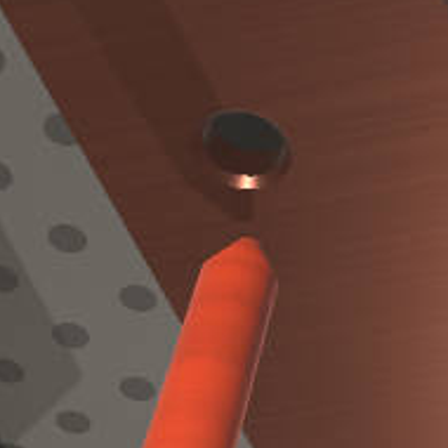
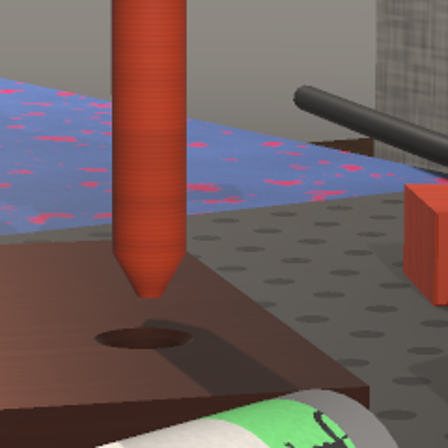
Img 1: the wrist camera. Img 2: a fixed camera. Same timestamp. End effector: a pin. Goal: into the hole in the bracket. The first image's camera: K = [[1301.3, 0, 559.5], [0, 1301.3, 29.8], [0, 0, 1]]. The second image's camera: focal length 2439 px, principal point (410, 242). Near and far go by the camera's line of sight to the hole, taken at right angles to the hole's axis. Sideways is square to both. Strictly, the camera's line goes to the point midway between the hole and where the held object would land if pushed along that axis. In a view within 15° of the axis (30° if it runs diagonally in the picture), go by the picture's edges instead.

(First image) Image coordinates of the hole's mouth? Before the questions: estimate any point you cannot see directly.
(241, 150)
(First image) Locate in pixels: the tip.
(248, 246)
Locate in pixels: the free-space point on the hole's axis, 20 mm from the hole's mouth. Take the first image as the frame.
(200, 267)
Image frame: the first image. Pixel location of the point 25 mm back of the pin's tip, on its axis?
(200, 413)
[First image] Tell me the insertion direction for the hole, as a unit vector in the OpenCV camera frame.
[0.02, -0.55, 0.83]
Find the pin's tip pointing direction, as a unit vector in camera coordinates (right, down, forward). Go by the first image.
[0.02, -0.59, 0.81]
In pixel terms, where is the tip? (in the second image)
(149, 296)
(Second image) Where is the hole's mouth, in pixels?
(144, 338)
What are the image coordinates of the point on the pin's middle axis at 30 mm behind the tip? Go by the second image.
(149, 58)
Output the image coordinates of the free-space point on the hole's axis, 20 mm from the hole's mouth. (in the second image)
(143, 174)
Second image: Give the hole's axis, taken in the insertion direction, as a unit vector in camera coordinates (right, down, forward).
[-0.02, 0.98, 0.17]
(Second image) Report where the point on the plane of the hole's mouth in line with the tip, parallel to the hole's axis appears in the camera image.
(149, 316)
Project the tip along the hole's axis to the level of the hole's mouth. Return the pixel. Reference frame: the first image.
(253, 232)
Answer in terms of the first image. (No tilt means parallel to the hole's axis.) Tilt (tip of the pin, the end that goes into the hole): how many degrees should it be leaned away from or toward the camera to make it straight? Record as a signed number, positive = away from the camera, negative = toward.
3°
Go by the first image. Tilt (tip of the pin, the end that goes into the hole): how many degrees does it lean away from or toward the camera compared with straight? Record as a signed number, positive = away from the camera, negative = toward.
-3°
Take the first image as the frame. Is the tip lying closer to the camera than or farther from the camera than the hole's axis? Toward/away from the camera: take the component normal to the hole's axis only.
Farther
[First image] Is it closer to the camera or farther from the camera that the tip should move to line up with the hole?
Closer
